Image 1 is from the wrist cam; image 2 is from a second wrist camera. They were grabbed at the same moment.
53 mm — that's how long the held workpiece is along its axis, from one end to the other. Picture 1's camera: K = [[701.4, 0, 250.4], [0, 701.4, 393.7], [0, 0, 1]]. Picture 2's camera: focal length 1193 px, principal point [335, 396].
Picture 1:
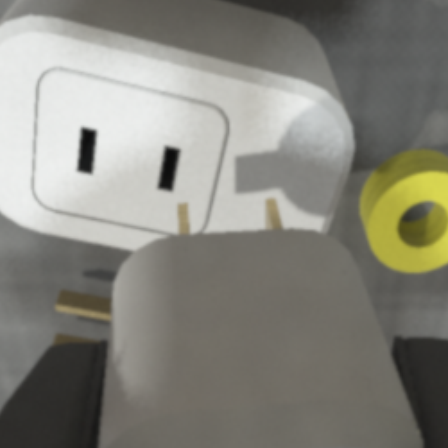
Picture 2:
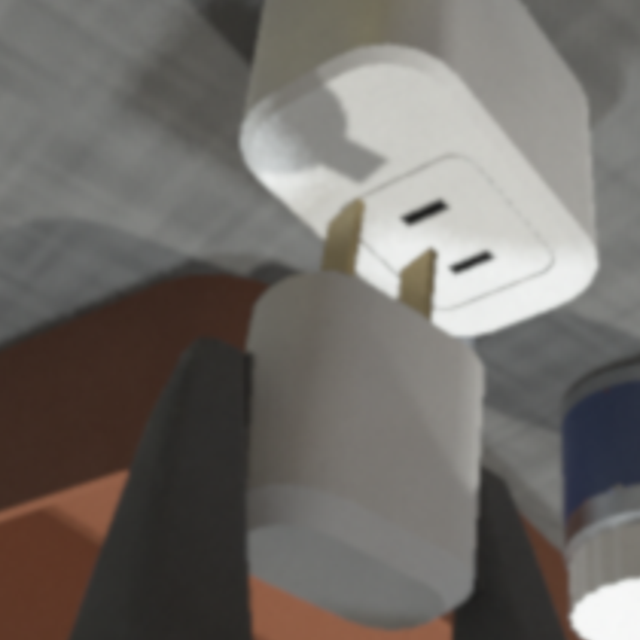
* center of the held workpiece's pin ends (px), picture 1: [227, 219]
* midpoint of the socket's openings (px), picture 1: [128, 160]
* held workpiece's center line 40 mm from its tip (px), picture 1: [252, 405]
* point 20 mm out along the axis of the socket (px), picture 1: [114, 223]
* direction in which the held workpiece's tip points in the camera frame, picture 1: [-0.09, -0.67, 0.73]
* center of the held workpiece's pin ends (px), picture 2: [383, 234]
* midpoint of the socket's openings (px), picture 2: [448, 238]
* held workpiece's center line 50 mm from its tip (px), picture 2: [343, 557]
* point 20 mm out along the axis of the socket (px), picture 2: [444, 344]
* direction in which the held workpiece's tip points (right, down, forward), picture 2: [0.11, -0.79, 0.61]
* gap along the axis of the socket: 12 mm
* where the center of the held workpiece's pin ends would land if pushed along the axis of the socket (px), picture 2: [388, 172]
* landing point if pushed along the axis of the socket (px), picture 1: [226, 183]

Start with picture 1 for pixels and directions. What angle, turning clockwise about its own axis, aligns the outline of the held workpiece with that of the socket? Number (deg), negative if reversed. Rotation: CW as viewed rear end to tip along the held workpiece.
14.9

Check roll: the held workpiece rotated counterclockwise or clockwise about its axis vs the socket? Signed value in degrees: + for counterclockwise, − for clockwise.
14.9

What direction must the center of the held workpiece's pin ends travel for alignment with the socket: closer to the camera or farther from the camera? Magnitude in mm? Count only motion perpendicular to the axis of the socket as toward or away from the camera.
closer, 2 mm

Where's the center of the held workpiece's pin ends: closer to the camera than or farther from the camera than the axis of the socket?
farther

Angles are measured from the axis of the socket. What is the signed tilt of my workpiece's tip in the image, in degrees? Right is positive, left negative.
-3.0°

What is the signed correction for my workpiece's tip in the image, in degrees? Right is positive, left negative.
3.0°

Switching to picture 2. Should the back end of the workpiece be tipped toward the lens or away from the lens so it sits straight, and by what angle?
Away from the lens, 2.4°

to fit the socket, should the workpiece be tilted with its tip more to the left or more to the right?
left

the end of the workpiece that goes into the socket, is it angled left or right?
right
